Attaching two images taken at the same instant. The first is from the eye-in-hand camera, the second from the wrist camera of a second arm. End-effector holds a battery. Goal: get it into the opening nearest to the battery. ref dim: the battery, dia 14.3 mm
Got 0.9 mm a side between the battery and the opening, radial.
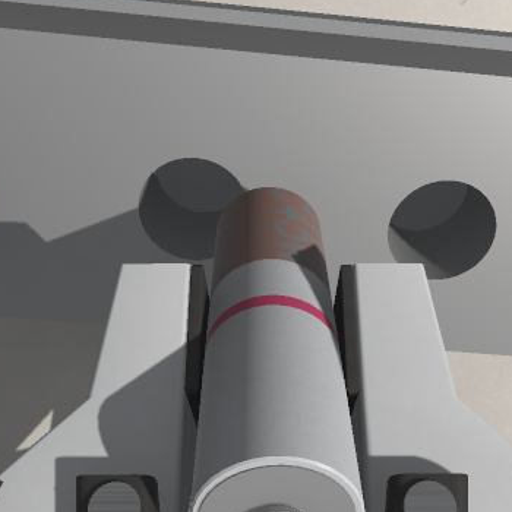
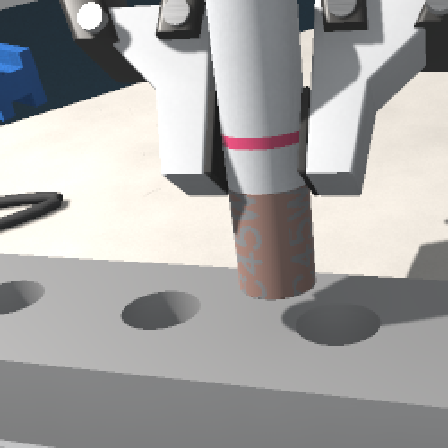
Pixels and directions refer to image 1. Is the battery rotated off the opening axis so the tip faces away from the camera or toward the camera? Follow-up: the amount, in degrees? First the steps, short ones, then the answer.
If it were straight, the battery would be seen about 25° from end-on
It's seen about 28° from end-on
Its rear end leans 28 - 25 = 3° away from the camera, so its tip points toward the camera
Answer: Toward, 3 degrees

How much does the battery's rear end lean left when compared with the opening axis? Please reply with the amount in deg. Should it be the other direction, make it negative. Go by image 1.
-1

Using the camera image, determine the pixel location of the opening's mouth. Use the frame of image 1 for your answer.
(193, 210)

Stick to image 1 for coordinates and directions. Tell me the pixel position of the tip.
(268, 233)

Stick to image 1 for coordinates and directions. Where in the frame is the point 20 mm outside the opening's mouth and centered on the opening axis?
(179, 274)

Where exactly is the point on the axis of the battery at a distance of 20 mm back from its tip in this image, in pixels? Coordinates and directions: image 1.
(271, 315)

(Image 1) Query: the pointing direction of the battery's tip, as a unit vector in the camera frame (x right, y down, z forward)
[-0.02, -0.55, 0.84]

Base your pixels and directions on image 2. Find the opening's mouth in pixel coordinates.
(337, 323)

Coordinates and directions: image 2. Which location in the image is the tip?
(278, 285)

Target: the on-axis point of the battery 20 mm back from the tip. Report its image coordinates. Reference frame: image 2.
(268, 179)

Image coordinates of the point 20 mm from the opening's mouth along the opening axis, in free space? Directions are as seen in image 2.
(333, 224)

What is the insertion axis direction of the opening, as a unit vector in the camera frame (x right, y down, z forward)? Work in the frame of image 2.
[0.07, 0.84, 0.53]

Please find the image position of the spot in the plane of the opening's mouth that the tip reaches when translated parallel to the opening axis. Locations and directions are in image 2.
(281, 321)

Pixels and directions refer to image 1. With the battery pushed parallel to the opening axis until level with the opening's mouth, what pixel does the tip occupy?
(268, 211)
